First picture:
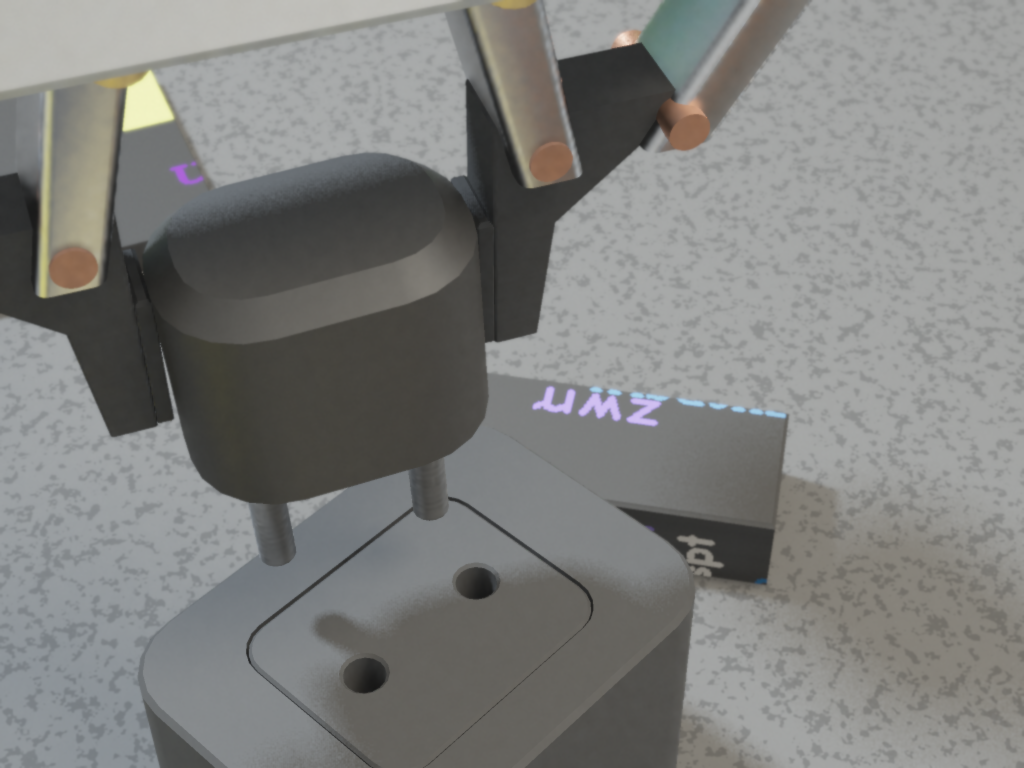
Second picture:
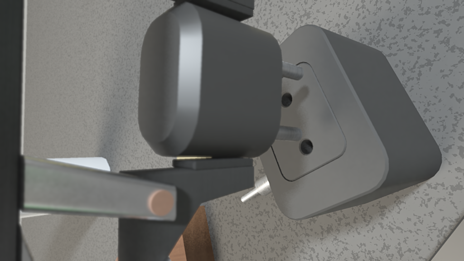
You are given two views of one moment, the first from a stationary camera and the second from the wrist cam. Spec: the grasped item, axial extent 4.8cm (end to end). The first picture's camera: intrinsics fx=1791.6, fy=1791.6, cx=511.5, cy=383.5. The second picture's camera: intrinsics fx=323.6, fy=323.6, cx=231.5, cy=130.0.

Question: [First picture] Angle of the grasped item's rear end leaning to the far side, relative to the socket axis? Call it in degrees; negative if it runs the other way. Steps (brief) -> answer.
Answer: Tip at (355, 531)
30 mm back along its center line: (327, 352)
If it were straight, that would be at (337, 349)
The difference has a component of 2.8 px to the near side
At about 6.37 px/mm, that's 2.8 / 6.37 = 0.4 mm
Its rear end leans asin(0.4 / 30) = 1° that way, so its tip points to the far side
=> -1

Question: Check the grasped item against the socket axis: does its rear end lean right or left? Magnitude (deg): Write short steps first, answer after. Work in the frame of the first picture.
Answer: Tip at (355, 531)
30 mm back along its center line: (327, 352)
If it were straight, that would be at (337, 349)
The difference has a component of 10.8 px left
At about 9.35 px/mm, that's 10.8 / 9.35 = 1.2 mm
Its rear end leans asin(1.2 / 30) = 2° that way, so its tip points right
=> Left, 2°

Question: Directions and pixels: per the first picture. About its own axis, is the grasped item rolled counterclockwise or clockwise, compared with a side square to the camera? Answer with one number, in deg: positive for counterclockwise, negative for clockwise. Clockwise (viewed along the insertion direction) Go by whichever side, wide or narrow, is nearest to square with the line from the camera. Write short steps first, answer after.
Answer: Across its tip, its midline runs from (261, 559) to (447, 504)
Square to the camera, that would run from (258, 547) to (451, 516)
So it's rolled about 9° counterclockwise
=> 9

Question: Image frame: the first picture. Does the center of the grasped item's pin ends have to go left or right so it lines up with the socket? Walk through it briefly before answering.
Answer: Tip at (355, 531), socket at (421, 626)
Gap along the axis ≈ 9.8 mm
Pushed straight in, it lands at (360, 583)
Its miss has a component of 57.5 px left
Scale that way ≈ 8.23 px/mm
Offset = 57.5 / 8.23 = 7.0 mm
=> Right

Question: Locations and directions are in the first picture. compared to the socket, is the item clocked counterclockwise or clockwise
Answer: clockwise

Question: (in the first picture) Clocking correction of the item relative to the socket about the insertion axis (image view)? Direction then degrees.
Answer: CCW 27 deg

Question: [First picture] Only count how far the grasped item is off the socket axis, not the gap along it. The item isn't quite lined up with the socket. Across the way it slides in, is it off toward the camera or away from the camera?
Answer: away

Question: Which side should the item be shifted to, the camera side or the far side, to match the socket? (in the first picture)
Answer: The camera side, 7.4 mm.
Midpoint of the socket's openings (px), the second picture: (295, 122)
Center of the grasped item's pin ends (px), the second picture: (298, 103)
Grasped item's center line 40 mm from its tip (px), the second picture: (189, 84)
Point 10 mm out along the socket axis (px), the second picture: (276, 121)
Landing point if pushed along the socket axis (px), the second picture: (316, 106)

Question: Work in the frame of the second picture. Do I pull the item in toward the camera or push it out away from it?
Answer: Push it out away from the camera, 8.1 mm.

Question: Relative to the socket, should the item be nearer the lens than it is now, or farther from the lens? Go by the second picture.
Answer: Farther
